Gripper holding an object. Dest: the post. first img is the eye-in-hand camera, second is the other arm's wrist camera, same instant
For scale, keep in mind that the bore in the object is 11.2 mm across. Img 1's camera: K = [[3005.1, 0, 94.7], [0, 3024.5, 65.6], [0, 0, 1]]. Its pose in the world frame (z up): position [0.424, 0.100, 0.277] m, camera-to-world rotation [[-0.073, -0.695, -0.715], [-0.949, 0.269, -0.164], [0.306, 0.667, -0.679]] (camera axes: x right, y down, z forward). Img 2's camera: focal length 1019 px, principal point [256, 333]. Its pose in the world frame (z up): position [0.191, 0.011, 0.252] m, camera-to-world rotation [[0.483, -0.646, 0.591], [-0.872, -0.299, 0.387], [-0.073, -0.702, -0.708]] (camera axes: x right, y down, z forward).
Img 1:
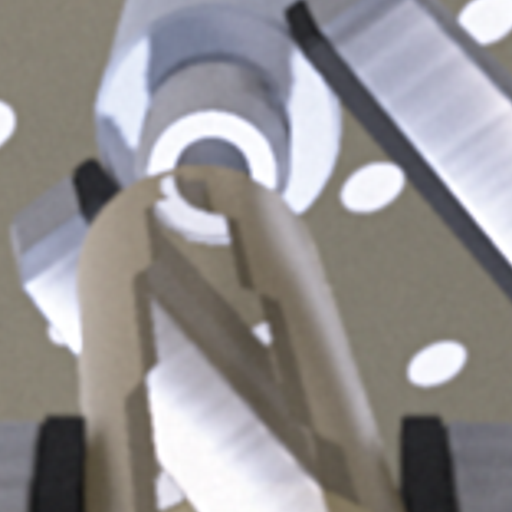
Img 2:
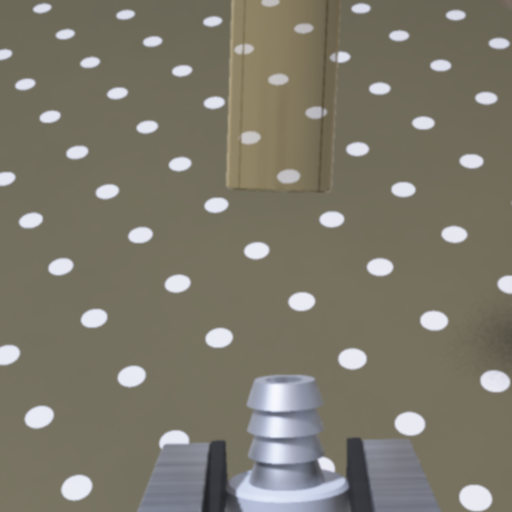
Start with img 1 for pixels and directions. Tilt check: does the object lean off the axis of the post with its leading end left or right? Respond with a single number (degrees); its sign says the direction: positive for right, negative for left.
-5

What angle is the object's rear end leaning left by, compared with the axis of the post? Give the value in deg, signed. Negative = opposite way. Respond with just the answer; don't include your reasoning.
-5
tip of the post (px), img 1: [212, 174]
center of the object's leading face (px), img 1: [197, 282]
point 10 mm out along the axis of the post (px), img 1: [208, 211]
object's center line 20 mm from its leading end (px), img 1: [217, 390]
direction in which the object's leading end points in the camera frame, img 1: [-0.02, -0.21, 0.98]
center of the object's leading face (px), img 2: [278, 190]
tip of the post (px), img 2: [284, 379]
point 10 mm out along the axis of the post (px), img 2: [282, 308]
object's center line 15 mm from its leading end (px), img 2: [283, 77]
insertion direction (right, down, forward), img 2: [0.03, 0.99, 0.11]
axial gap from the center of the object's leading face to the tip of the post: 0.0263 m
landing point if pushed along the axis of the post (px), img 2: [283, 379]
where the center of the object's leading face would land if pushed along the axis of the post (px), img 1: [209, 175]
